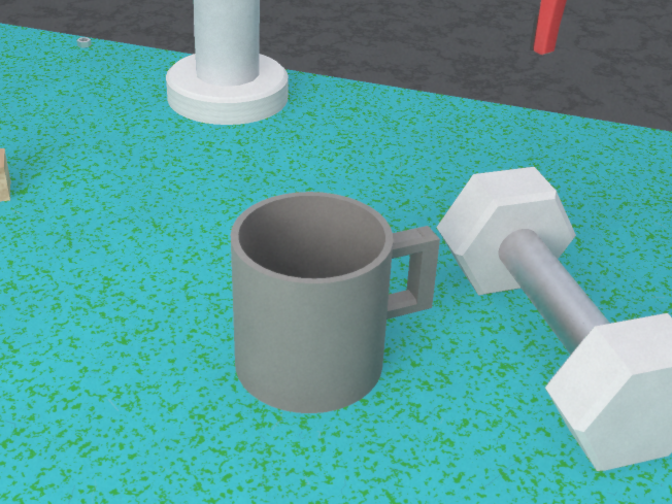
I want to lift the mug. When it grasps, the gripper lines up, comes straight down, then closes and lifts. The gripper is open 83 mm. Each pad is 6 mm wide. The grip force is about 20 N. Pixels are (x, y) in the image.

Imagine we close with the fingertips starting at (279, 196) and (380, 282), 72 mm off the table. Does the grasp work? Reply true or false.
true
